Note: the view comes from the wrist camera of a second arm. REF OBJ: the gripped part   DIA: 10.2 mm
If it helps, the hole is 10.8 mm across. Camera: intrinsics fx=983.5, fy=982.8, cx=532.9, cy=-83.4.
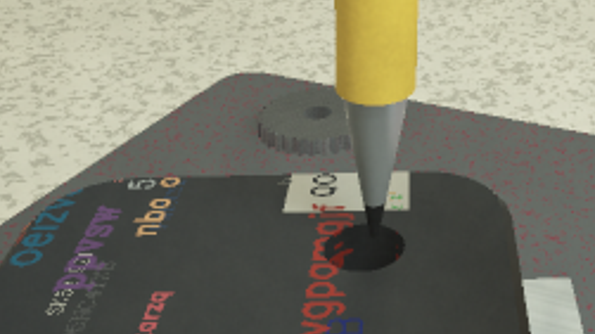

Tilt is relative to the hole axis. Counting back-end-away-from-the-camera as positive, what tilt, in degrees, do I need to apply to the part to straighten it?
3 degrees
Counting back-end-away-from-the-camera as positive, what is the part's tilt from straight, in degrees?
-3 degrees
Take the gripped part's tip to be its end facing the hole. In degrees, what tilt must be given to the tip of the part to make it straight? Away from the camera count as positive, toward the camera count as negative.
-3°
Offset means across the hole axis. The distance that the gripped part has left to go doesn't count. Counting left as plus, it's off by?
-1.3 mm
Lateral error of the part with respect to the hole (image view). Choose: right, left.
Right
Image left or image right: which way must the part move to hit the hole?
Image left
